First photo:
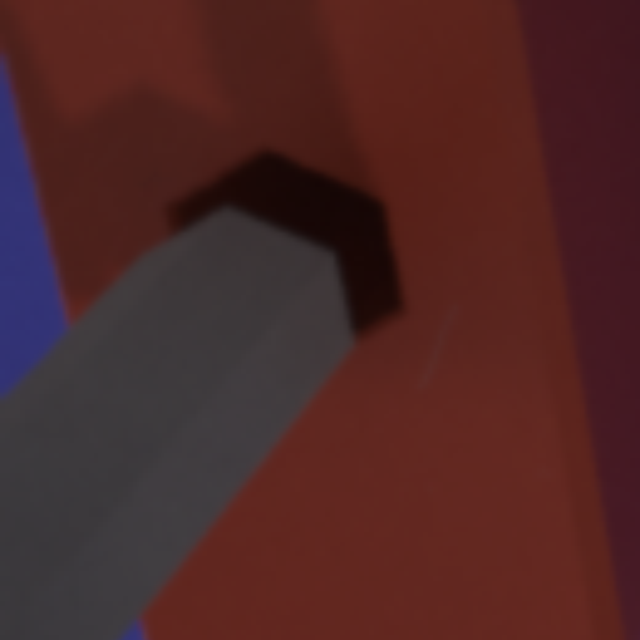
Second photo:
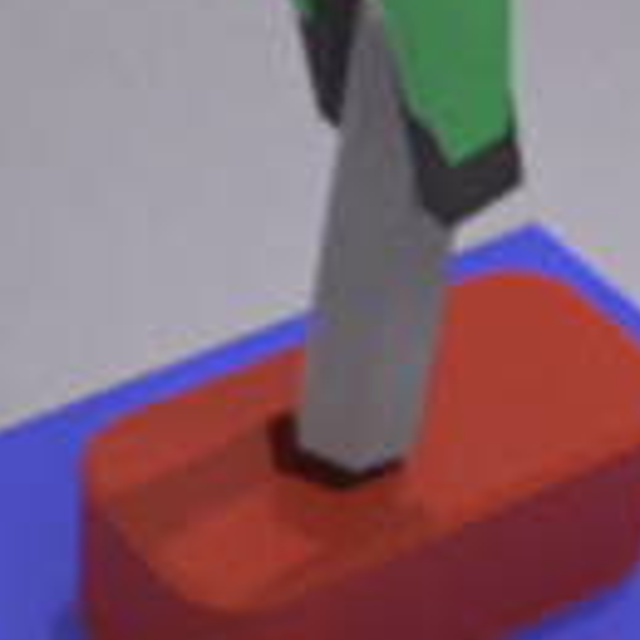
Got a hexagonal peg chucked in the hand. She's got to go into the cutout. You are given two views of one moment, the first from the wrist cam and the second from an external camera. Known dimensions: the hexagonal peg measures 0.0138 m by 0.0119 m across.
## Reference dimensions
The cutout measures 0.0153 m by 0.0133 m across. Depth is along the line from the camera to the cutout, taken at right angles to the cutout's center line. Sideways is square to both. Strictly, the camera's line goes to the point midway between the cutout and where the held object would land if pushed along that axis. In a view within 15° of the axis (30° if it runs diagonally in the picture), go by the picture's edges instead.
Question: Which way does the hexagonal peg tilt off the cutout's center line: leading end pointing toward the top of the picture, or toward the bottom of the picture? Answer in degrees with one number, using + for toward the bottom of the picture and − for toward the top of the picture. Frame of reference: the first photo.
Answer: -3
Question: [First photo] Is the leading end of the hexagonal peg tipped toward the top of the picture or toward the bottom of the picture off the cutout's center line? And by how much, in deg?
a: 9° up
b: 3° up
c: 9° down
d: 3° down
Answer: b
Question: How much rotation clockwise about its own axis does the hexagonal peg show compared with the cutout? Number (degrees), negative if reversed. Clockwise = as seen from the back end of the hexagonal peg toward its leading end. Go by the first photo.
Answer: 1
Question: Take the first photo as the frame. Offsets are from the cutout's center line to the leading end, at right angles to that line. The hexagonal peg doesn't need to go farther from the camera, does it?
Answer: No, it doesn't.
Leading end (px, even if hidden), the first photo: (254, 295)
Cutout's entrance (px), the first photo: (287, 260)
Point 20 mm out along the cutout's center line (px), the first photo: (92, 451)
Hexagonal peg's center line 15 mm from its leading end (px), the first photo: (113, 454)
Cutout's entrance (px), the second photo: (333, 442)
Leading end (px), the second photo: (351, 431)
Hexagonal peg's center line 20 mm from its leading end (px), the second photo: (379, 281)
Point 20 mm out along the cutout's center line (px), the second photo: (349, 297)
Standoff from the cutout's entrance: 0.0020 m
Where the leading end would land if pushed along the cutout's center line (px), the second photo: (349, 445)
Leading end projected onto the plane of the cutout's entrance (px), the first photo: (271, 278)
